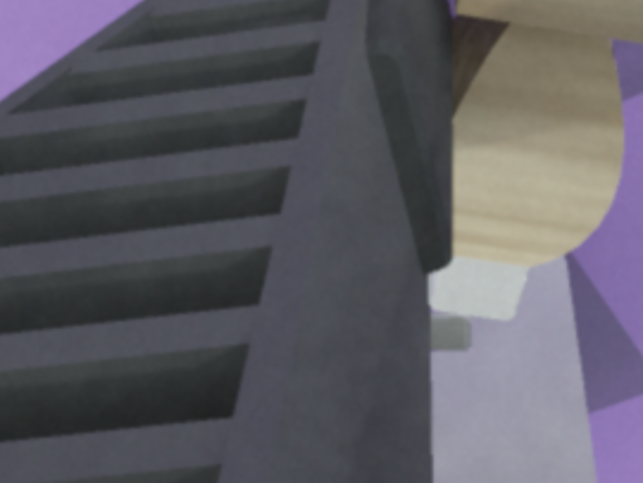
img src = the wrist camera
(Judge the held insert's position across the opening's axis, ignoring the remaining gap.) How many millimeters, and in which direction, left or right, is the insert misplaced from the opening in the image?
3.4 mm, right
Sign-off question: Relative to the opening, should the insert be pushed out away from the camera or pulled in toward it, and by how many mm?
Out away from the camera, 4.3 mm
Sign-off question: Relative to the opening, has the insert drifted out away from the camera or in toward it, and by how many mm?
In toward the camera, 4.3 mm
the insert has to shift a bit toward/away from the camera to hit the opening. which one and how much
away, 4.3 mm
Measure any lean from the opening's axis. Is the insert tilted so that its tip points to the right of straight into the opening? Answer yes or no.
no
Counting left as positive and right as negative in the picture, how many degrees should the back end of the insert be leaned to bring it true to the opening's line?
10.6°
